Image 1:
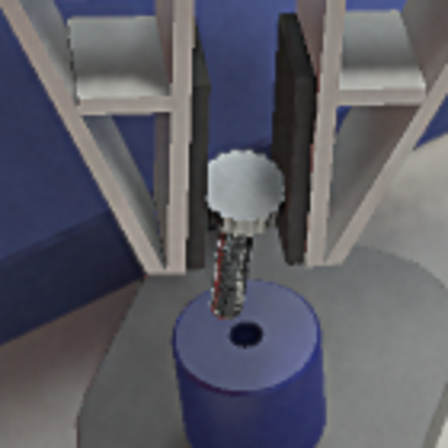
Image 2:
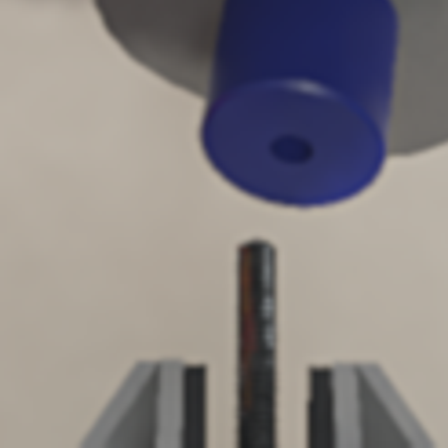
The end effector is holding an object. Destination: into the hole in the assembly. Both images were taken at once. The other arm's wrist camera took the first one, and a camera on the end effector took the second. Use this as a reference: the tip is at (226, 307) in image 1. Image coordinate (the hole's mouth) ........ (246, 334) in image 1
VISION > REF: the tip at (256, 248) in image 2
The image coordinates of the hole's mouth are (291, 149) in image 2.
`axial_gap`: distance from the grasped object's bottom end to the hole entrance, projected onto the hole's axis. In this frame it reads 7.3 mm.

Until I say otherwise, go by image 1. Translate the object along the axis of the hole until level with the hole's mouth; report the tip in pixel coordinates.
(232, 357)

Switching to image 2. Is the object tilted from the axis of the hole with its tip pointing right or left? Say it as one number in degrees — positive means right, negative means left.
-8

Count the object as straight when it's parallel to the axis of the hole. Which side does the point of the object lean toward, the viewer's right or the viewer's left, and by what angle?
The viewer's left, 8°

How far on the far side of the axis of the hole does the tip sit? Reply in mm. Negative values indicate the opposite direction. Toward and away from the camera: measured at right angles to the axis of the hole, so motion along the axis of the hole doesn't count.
2.6

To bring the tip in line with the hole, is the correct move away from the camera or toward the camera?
Toward

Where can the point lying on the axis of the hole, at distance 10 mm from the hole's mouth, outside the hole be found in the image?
(275, 260)

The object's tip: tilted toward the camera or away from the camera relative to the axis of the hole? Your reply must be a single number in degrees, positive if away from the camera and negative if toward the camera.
-9

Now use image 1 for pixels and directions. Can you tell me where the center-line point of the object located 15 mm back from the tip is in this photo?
(239, 215)

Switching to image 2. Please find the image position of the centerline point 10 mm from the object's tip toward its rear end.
(256, 380)

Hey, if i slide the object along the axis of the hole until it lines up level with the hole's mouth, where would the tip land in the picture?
(268, 169)

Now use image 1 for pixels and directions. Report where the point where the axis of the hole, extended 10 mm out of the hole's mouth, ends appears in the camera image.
(238, 265)

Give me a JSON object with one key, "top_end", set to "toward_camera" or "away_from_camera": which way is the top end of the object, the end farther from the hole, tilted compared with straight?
{"top_end": "toward_camera"}

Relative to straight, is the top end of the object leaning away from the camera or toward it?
It leans 9 degrees toward the camera.

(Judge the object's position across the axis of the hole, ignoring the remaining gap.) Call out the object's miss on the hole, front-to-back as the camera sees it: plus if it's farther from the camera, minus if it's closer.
-2.5 mm

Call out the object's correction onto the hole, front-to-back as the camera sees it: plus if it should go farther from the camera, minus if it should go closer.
+2.5 mm
